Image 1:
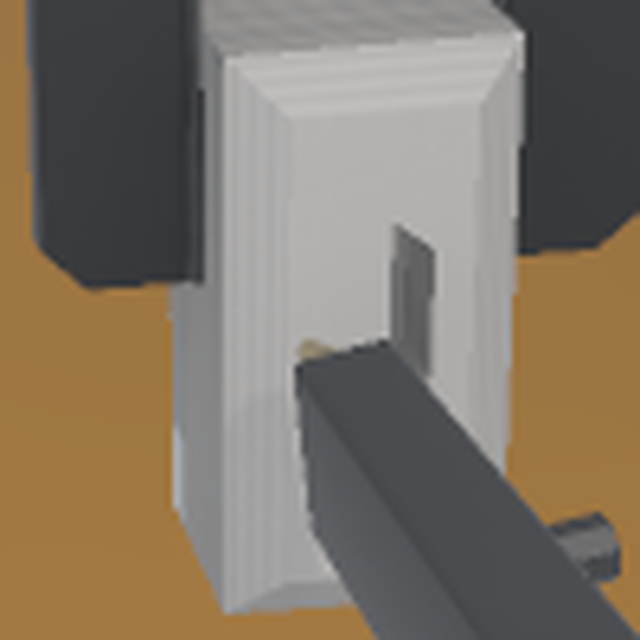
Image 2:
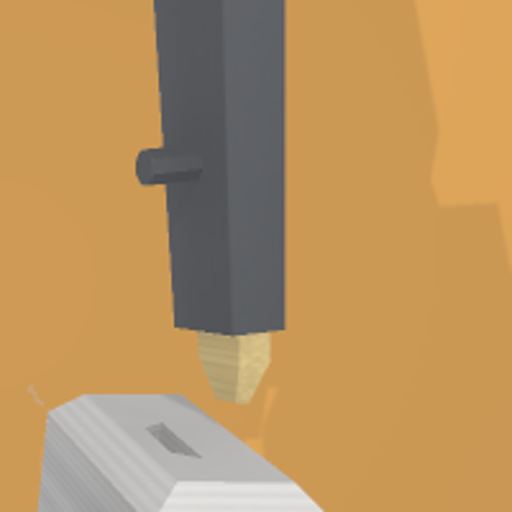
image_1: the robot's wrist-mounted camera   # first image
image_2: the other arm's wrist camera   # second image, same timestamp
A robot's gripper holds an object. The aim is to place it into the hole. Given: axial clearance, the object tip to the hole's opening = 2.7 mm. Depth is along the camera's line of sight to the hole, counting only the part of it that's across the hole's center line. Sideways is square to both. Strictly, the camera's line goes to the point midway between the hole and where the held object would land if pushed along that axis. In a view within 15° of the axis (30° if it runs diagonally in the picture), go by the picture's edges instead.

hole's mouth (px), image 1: (411, 315)
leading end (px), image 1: (310, 381)
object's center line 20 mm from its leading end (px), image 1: (470, 607)
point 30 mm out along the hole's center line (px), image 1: (602, 567)
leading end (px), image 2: (230, 400)
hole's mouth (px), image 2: (169, 439)
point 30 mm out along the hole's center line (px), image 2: (223, 28)
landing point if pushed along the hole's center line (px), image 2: (225, 433)
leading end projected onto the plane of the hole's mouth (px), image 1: (298, 362)
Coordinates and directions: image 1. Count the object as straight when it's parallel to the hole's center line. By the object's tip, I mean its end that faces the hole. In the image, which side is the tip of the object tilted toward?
Left
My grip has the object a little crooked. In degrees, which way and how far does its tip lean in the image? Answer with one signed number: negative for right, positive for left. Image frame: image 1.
7°
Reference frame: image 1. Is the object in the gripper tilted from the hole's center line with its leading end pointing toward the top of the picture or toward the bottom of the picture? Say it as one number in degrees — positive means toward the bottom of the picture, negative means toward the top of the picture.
-7
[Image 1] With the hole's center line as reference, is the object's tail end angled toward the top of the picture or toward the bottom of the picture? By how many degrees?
down, 7 degrees
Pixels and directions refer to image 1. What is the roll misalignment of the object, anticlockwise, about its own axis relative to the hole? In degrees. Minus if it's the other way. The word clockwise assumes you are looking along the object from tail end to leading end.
9
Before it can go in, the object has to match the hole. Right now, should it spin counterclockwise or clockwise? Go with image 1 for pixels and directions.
clockwise
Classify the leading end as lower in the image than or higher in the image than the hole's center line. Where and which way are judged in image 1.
lower
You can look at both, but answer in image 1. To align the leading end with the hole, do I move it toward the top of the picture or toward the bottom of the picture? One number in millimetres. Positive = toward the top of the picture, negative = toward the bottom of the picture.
2.2
